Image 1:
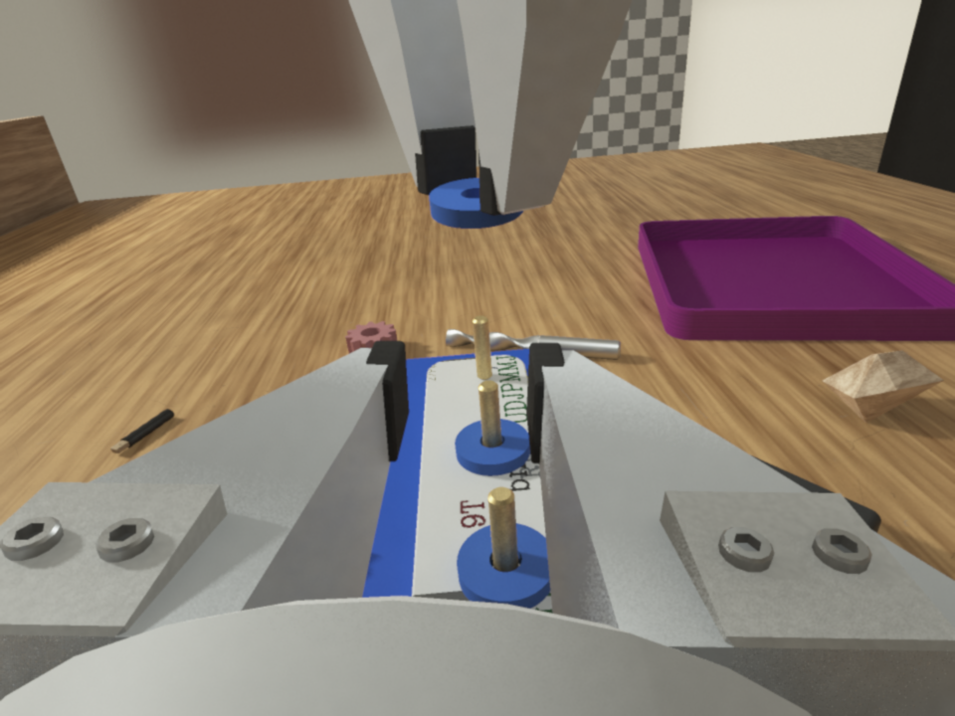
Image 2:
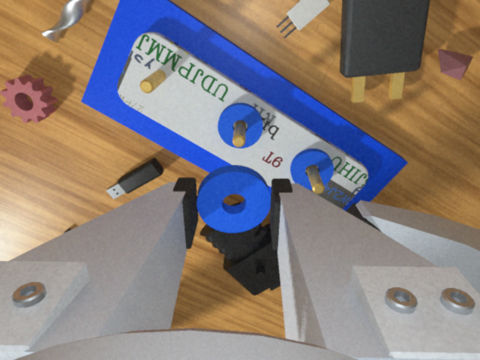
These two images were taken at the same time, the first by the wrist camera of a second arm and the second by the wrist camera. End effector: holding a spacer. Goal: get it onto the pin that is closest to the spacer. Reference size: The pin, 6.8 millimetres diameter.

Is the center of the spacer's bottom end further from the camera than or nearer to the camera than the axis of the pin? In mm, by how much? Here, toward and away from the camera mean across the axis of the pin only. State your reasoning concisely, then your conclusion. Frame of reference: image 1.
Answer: Image 1: leading end at (477, 211), pin at (488, 384)
Image 2: leading end at (233, 196), pin at (238, 141)
Let g be the gap along the axis, d the offset away from image 1's camera, and s the offset to the right in image 1
s ≈ 0.7 mm
In image 1 it looks 49.3 mm out along the axis: 0.85 g + 0.52 d = 49.3
In image 2 it looks -0.1 mm across the axis (right is positive): -0.88 d + 0.47 s = -0.1
Solving: g = 57.7 mm, d = 0.5 mm
Answer: 0.5 mm further
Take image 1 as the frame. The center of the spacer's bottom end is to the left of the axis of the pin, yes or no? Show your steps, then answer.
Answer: Leading end at (477, 211), pin at (488, 384)
Gap along the axis ≈ 57.4 mm
Pushed straight on, it lands at (490, 383)
Its miss has a component of 2.2 px to the right
Scale that way ≈ 3.0 px/mm
Offset = 2.2 / 3.0 = 0.7 mm
Answer: no
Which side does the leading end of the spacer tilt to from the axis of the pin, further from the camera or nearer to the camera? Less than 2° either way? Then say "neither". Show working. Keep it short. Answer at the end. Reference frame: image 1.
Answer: Leading end at (477, 211)
10 mm back along its center line: (475, 175)
If it were straight, that would be at (474, 174)
The difference has a component of 0.8 px nearer to the camera
At about 0.7 px/mm, that's 0.8 / 0.7 = 1.1 mm
Its back end leans asin(1.1 / 10) = 6° that way, so its leading end points further from the camera
Answer: further
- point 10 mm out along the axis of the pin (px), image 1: (486, 357)
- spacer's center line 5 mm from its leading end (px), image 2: (234, 203)
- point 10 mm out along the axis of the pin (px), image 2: (238, 149)
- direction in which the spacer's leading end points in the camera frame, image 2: [-0.08, -0.53, 0.84]
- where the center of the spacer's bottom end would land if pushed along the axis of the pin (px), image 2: (238, 140)
